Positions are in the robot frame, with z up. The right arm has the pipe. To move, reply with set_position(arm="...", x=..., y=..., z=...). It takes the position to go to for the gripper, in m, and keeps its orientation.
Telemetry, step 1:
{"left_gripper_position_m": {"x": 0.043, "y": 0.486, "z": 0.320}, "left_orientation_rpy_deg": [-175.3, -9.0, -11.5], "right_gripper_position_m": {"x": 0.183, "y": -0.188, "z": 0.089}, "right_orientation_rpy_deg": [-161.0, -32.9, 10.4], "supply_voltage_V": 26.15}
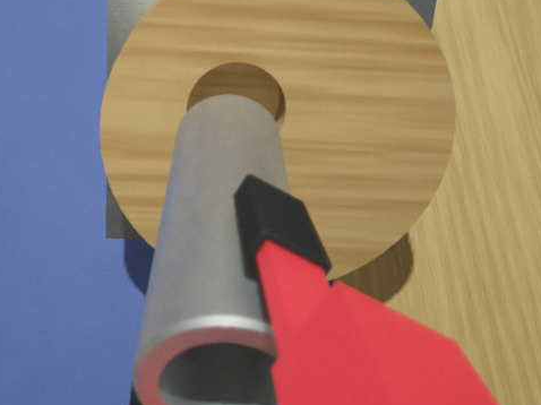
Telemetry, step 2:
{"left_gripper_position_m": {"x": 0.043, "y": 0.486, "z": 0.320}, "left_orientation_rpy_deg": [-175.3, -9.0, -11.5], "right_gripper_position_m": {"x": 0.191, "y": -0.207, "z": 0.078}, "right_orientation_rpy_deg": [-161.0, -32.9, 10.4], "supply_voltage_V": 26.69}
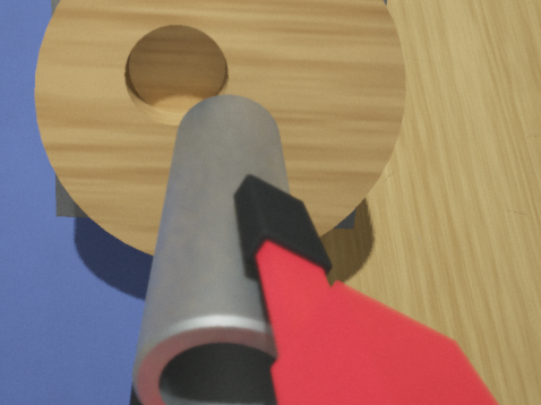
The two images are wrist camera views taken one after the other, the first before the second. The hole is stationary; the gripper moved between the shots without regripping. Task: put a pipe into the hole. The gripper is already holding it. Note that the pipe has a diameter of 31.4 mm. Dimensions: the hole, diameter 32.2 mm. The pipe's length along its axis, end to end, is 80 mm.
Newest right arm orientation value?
[-161.0, -32.9, 10.4]
